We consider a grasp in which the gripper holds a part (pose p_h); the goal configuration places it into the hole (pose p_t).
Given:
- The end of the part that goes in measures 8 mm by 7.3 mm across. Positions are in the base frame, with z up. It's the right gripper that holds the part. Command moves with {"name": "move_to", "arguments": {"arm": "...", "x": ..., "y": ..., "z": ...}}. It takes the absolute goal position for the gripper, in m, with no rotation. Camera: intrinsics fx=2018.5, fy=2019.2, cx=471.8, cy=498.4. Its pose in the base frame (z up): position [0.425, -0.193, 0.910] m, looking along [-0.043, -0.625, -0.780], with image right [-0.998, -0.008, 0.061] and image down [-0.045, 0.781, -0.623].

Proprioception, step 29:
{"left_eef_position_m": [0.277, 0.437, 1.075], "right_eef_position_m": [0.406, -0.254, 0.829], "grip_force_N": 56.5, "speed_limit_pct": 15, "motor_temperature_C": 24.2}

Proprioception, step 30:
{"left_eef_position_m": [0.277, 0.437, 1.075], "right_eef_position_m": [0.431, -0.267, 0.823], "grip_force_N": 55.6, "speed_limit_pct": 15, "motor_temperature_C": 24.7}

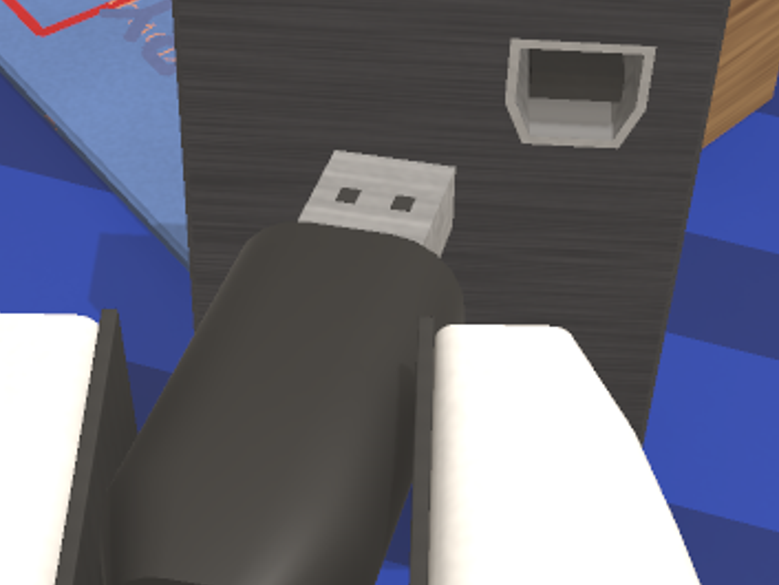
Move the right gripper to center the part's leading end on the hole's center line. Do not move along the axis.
{"name": "move_to", "arguments": {"arm": "right", "x": 0.419, "y": -0.267, "z": 0.825}}
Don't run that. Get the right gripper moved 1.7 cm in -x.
{"name": "move_to", "arguments": {"arm": "right", "x": 0.414, "y": -0.267, "z": 0.823}}
